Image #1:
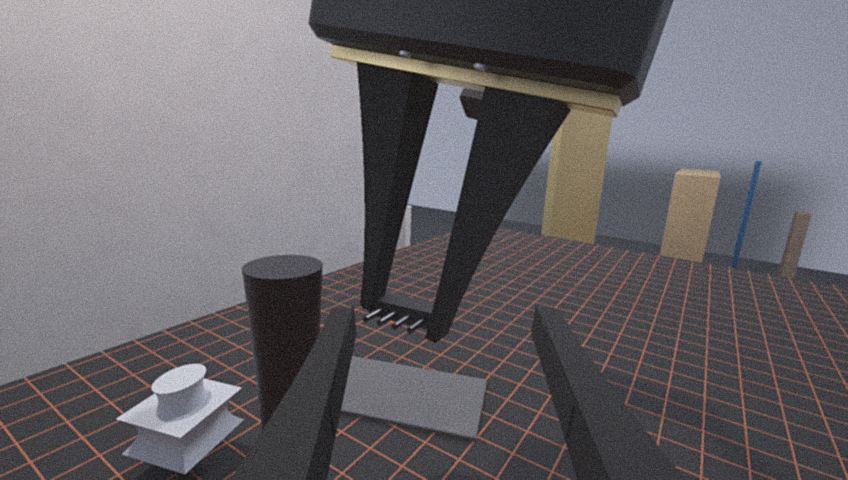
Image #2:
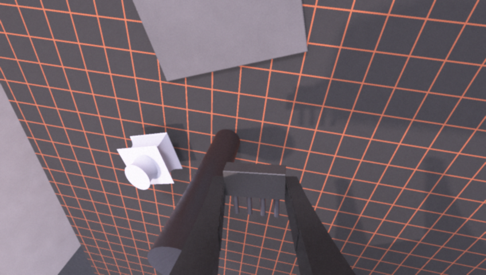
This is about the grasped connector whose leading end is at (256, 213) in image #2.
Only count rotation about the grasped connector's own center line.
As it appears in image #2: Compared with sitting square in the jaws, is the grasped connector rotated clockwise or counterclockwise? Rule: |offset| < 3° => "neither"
clockwise
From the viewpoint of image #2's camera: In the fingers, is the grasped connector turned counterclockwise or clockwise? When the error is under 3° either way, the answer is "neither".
clockwise
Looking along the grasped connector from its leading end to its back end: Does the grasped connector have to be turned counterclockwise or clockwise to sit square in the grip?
clockwise
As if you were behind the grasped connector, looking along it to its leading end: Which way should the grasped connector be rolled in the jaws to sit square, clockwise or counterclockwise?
counterclockwise
